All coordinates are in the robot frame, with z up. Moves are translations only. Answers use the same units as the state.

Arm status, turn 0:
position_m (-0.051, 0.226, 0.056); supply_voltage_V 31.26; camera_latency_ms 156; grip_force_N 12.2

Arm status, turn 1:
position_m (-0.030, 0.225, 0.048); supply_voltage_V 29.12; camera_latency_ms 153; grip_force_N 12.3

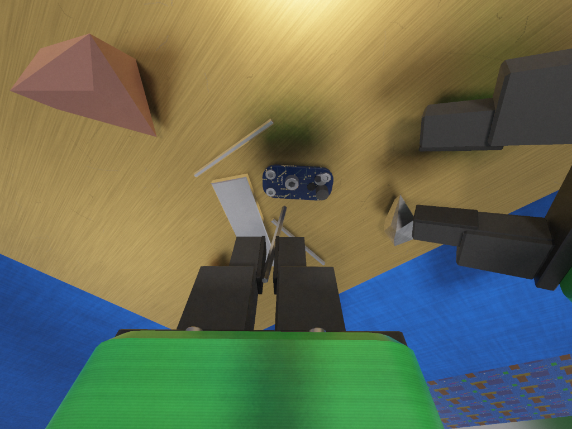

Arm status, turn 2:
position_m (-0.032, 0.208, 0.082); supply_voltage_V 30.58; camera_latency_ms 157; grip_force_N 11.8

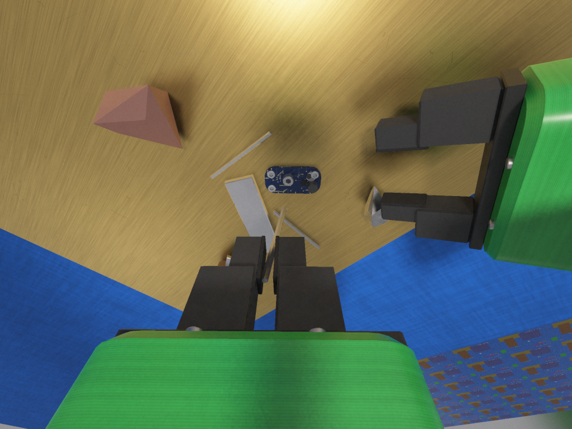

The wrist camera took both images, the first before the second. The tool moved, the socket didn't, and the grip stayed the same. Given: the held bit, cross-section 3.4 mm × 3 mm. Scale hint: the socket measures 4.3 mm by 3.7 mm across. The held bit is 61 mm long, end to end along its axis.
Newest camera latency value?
157 ms
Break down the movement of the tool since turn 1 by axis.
(-0.002, -0.017, 0.034)
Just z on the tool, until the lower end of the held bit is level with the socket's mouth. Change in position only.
(0.000, 0.000, -0.036)
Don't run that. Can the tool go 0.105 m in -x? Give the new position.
(-0.137, 0.208, 0.082)
